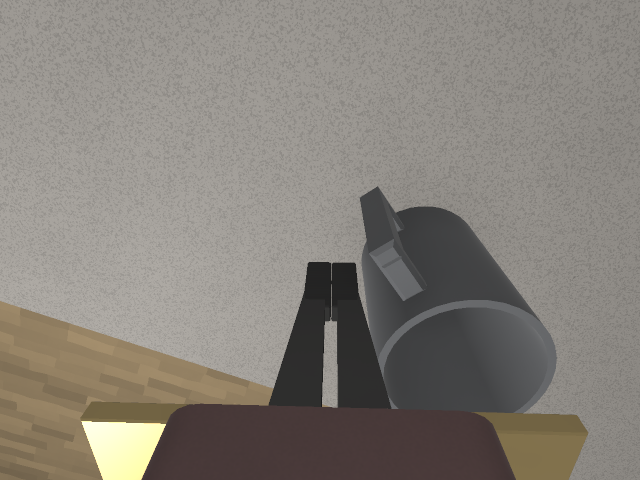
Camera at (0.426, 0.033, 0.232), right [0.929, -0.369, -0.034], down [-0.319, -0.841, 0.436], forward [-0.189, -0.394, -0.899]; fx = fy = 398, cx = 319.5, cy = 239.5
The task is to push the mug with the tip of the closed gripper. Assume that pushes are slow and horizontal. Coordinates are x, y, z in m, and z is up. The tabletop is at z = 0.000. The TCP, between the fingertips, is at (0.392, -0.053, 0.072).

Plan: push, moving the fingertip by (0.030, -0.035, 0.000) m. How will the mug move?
It slides along with almost no turn.

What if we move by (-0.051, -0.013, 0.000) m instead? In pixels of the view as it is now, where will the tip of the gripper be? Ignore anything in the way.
(245, 320)

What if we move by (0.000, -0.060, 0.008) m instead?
(374, 373)

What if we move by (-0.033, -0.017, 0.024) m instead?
(275, 350)

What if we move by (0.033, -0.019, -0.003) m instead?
(411, 276)
